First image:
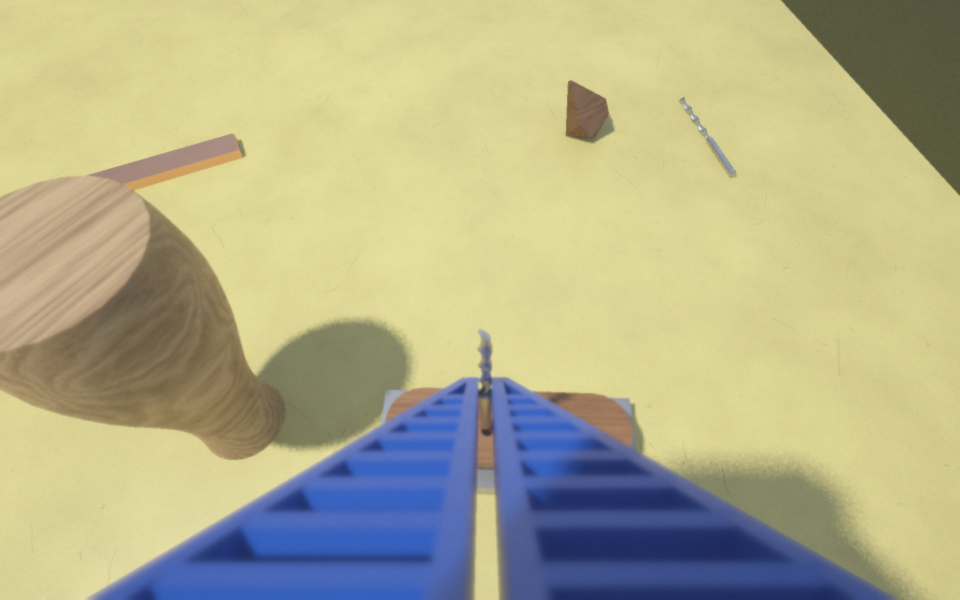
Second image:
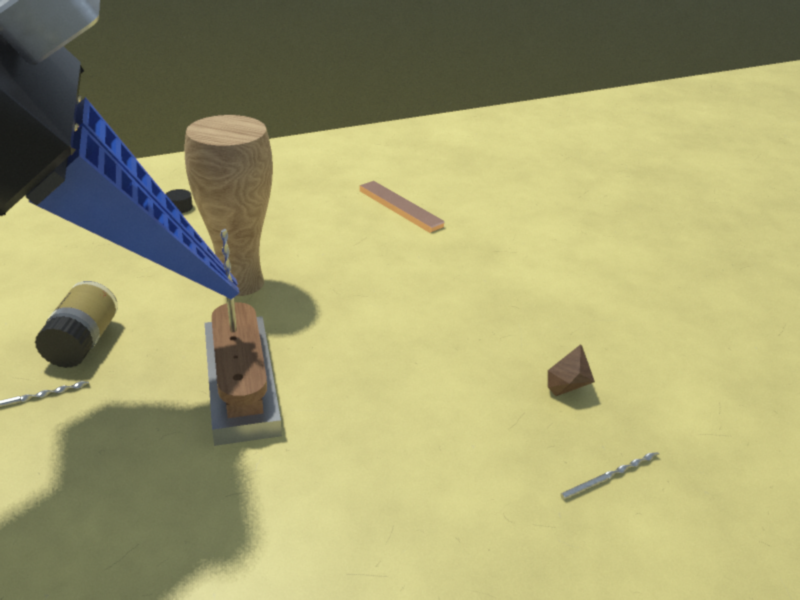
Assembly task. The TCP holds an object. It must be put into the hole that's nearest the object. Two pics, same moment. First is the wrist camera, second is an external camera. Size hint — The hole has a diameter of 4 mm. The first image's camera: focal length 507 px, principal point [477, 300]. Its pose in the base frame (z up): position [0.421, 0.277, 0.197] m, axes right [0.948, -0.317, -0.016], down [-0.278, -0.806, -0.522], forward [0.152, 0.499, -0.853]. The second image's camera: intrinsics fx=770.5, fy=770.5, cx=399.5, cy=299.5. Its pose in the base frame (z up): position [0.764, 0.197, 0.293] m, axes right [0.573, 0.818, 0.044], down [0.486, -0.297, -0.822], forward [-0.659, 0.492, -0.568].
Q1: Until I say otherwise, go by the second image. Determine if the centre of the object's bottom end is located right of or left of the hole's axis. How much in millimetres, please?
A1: 0 mm
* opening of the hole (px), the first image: [487, 429]
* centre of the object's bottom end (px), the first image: [485, 424]
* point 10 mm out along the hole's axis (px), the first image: [487, 420]
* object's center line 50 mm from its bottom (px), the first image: [484, 360]
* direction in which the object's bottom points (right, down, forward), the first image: [0.02, 0.52, 0.85]
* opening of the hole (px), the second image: [233, 338]
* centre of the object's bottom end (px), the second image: [233, 330]
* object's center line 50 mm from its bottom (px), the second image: [225, 253]
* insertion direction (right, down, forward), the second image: [-0.04, 0.82, 0.57]
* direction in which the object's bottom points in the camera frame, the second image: [-0.04, 0.82, 0.57]
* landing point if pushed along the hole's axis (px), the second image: [234, 337]
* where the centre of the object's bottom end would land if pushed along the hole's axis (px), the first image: [485, 428]
